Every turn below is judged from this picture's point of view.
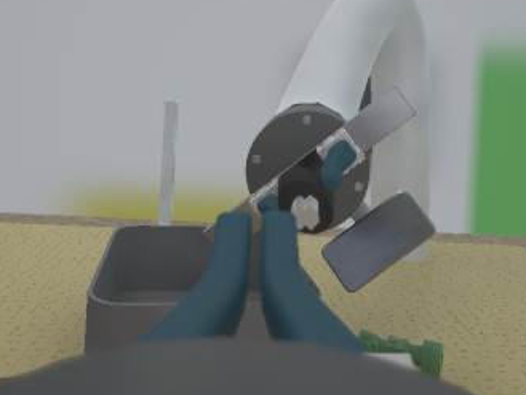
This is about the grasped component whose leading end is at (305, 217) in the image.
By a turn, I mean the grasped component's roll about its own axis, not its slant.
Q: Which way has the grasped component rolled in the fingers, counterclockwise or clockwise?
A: Counterclockwise
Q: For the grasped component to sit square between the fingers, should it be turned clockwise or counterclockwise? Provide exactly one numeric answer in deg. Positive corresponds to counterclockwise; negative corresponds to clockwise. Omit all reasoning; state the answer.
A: -10
